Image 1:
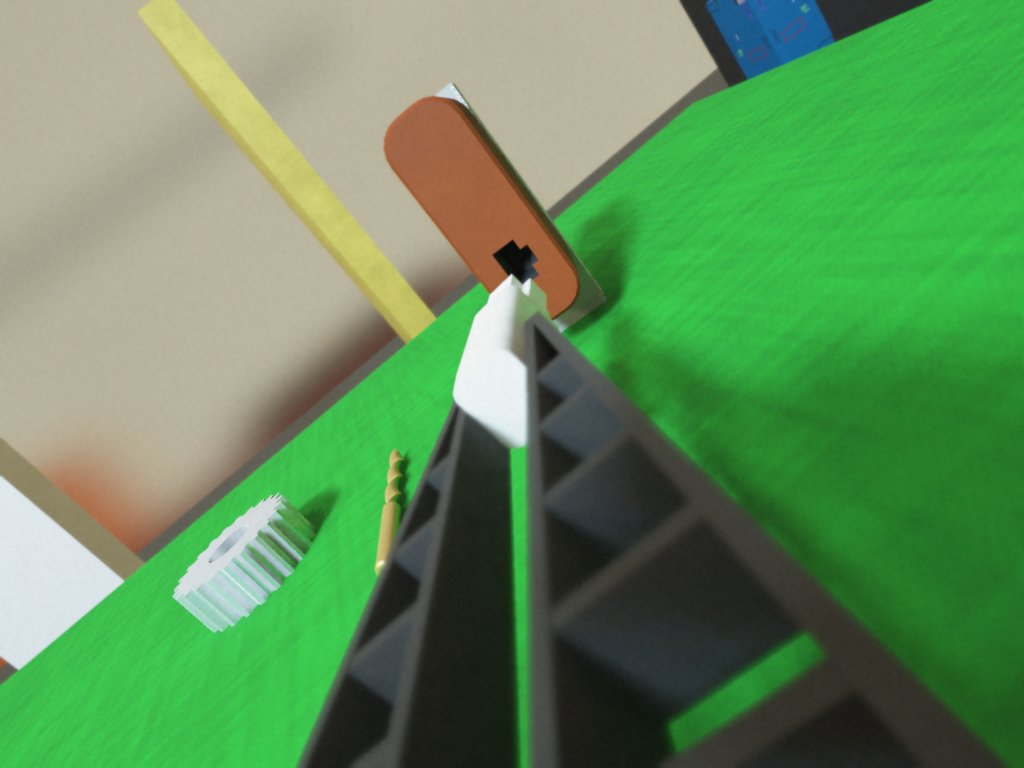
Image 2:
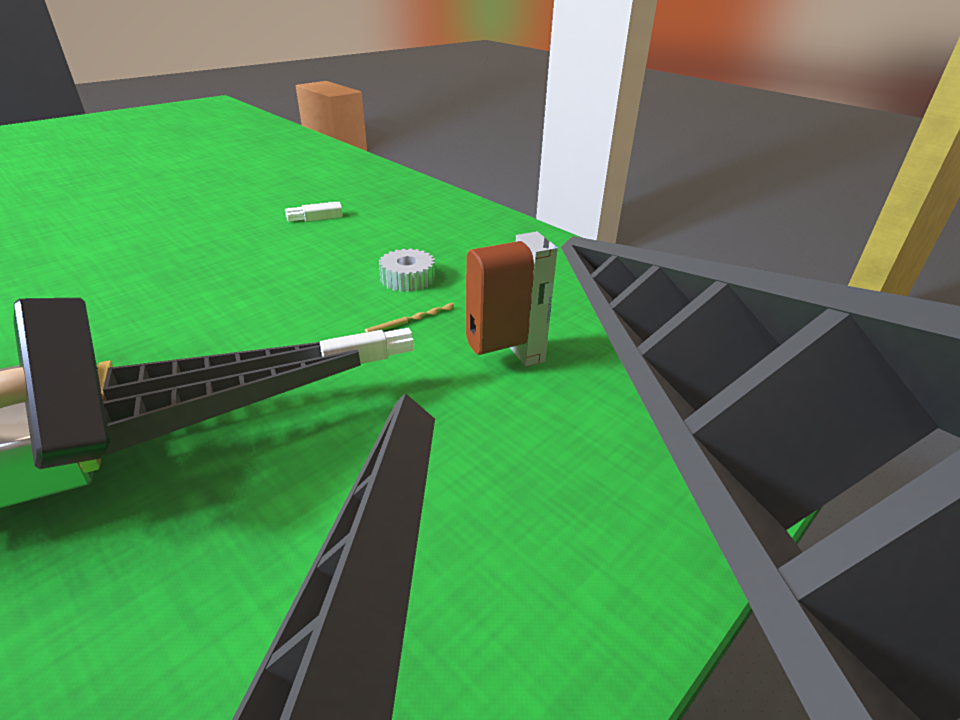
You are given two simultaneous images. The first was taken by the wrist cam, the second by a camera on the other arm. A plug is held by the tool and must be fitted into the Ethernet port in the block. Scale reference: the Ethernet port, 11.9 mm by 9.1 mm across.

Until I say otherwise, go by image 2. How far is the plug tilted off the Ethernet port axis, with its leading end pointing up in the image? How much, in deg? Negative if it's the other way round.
-2.2

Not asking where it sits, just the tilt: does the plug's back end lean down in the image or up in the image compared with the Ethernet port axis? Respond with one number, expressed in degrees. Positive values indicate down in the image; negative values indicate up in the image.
-2.2

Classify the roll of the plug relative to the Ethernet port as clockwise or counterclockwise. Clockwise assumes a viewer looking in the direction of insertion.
counterclockwise

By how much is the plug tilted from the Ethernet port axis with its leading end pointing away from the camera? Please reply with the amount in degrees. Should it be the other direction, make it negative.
-2.3

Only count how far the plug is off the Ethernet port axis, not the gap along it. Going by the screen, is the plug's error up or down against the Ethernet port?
The error is down on the screen.

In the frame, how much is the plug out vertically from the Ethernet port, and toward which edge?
0.7 mm, toward the bottom edge
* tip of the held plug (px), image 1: [520, 303]
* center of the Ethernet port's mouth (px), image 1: [515, 264]
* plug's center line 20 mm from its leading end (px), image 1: [516, 334]
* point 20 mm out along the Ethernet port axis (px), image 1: [516, 282]
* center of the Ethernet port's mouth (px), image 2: [472, 324]
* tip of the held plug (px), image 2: [411, 339]
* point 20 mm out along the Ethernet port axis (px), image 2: [441, 331]
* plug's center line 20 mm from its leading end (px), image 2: [376, 345]
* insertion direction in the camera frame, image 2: [0.90, -0.23, 0.36]
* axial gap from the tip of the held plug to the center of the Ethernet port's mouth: 38.5 mm
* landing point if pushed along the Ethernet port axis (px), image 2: [472, 325]
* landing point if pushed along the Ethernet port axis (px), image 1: [518, 265]

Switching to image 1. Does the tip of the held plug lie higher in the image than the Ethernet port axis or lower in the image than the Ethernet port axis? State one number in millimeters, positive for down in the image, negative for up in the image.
0.0

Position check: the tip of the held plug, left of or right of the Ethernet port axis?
right

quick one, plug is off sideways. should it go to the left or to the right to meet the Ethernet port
to the left

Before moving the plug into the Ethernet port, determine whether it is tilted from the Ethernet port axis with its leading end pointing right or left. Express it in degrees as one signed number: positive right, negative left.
+2.8

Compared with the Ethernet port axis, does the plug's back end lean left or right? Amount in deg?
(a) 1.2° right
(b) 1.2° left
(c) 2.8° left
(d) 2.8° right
c
